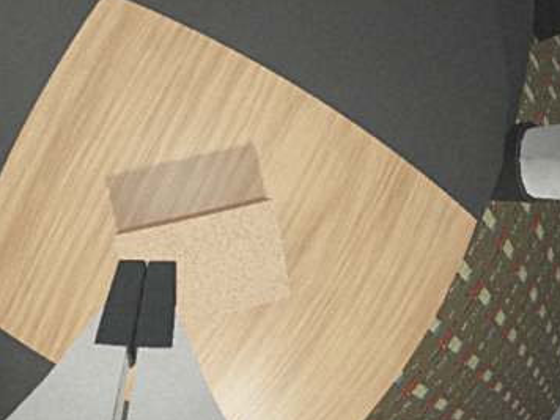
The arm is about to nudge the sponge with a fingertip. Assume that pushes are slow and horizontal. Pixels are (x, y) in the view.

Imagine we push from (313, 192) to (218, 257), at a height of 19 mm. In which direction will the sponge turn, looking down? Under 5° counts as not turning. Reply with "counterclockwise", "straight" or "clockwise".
straight

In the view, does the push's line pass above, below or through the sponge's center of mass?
Through it

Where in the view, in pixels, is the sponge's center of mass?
(203, 263)

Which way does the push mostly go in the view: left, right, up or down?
left
